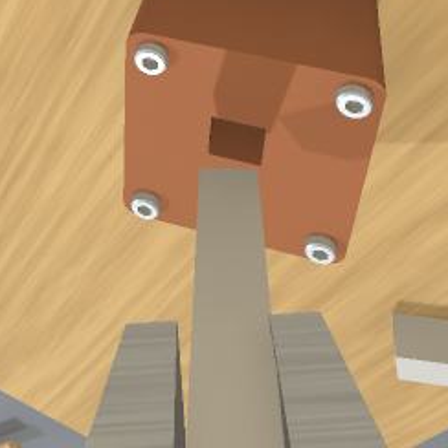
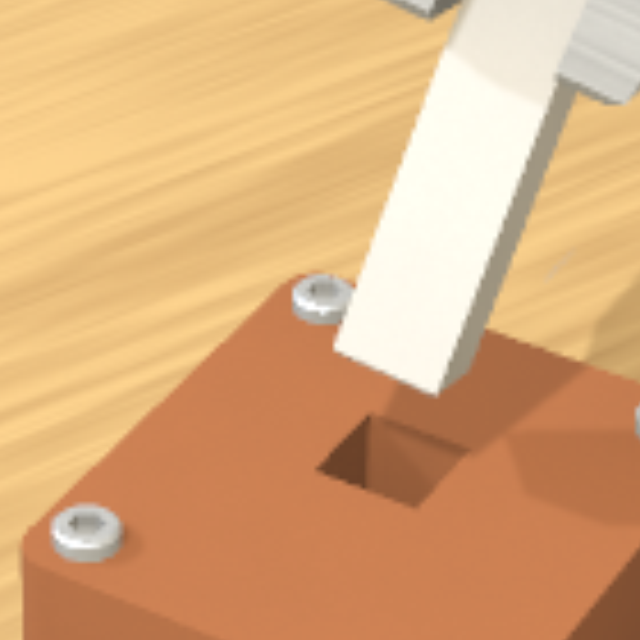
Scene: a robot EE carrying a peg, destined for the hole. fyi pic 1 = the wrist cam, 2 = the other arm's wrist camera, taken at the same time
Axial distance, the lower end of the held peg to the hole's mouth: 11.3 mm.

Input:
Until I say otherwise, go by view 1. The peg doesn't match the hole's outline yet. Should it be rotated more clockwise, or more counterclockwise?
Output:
It should be rotated more clockwise.
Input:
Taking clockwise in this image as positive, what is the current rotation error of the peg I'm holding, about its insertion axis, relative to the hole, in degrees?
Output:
-7°
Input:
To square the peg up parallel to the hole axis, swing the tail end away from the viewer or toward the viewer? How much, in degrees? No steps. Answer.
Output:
23° away
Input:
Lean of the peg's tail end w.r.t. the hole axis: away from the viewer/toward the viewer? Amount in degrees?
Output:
23° toward
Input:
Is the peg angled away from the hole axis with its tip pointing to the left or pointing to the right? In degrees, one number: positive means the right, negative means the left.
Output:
-6
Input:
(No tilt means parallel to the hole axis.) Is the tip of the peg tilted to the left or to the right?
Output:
The tip is tilted to the left.
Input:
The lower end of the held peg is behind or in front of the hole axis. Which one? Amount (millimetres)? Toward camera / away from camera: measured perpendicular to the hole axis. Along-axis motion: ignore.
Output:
0.1 mm in front
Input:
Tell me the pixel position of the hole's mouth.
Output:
(236, 141)
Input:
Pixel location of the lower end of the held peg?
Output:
(228, 195)
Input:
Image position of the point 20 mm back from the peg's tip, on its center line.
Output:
(230, 282)
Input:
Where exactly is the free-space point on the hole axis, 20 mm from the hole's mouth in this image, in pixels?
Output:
(221, 244)
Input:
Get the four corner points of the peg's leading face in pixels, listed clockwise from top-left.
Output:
(199, 166), (257, 168), (257, 224), (200, 222)
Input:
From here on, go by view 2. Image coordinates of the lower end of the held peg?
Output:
(400, 363)
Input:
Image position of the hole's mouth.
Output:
(392, 459)
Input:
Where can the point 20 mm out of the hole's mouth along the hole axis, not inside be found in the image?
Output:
(405, 287)
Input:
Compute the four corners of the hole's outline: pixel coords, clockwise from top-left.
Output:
(369, 411), (470, 448), (416, 509), (314, 470)
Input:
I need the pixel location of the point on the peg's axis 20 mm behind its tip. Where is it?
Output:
(474, 167)
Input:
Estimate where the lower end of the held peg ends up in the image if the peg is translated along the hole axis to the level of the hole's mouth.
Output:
(393, 459)
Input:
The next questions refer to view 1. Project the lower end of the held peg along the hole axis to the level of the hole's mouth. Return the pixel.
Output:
(236, 141)
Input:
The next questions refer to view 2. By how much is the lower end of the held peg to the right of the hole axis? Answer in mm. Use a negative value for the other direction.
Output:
+0.1
